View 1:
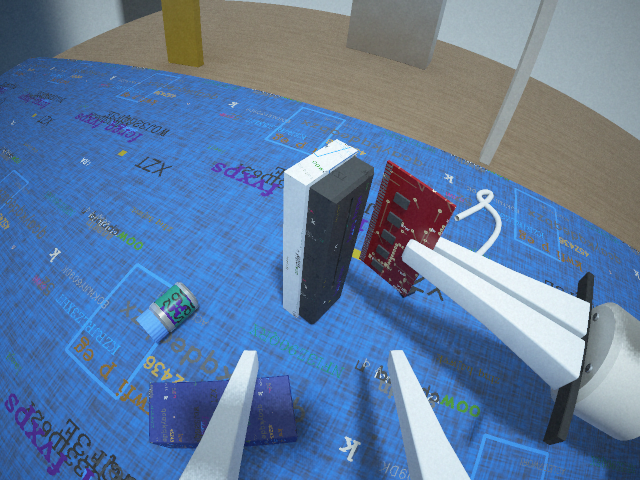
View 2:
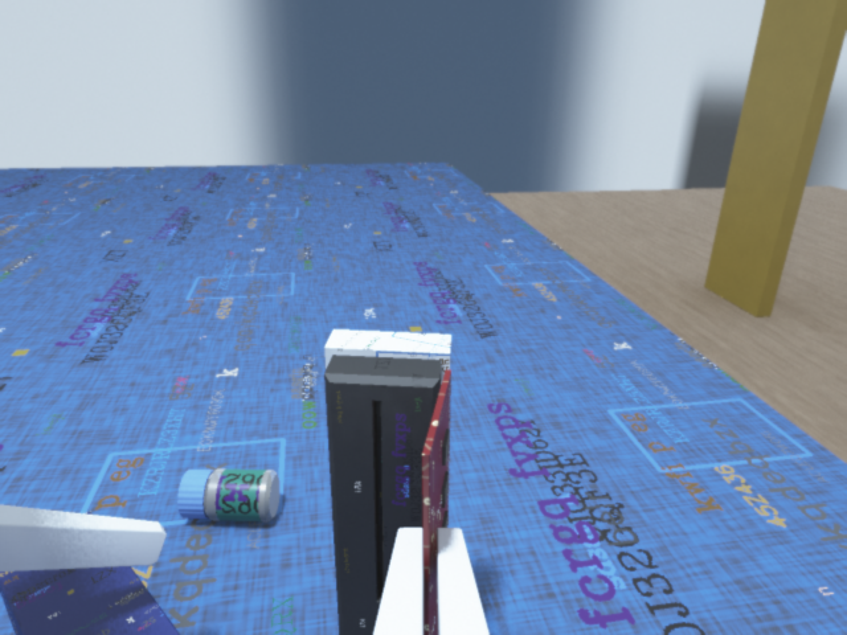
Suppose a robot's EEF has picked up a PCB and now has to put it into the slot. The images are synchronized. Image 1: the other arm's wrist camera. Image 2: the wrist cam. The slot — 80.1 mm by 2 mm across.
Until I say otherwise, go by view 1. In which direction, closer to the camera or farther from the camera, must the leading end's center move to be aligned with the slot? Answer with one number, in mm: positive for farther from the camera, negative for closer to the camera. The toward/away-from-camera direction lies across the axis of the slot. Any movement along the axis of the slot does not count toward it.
-3
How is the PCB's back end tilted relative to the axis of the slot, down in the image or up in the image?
Down
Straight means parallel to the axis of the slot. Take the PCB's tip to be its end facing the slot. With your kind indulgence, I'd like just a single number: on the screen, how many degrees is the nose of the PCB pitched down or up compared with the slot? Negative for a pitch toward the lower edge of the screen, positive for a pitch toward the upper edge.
+4°
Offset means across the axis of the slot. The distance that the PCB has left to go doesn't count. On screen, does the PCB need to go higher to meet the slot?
No
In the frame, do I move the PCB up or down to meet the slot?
down
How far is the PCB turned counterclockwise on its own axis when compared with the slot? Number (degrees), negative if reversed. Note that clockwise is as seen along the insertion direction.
1
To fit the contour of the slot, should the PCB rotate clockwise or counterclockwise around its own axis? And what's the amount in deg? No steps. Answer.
Clockwise, 1°
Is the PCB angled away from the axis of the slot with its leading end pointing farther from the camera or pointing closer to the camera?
Farther
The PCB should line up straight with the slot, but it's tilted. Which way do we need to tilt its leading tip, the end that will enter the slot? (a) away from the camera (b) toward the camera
b
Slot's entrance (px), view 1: (341, 250)
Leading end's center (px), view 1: (371, 216)
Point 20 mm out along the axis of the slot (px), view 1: (370, 270)
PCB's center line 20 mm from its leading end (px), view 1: (399, 237)
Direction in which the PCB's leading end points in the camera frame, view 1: [-0.70, -0.59, 0.40]
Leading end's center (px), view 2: (446, 485)
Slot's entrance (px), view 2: (378, 509)
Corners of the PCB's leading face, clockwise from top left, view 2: (445, 374), (451, 375), (447, 578), (442, 578)
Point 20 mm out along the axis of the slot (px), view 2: (369, 557)
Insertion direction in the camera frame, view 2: [0.07, -0.39, 0.92]
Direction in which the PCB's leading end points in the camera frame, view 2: [0.16, -0.39, 0.90]
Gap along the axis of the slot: 3 mm
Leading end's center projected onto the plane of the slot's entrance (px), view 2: (446, 478)
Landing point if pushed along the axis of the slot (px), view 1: (367, 213)
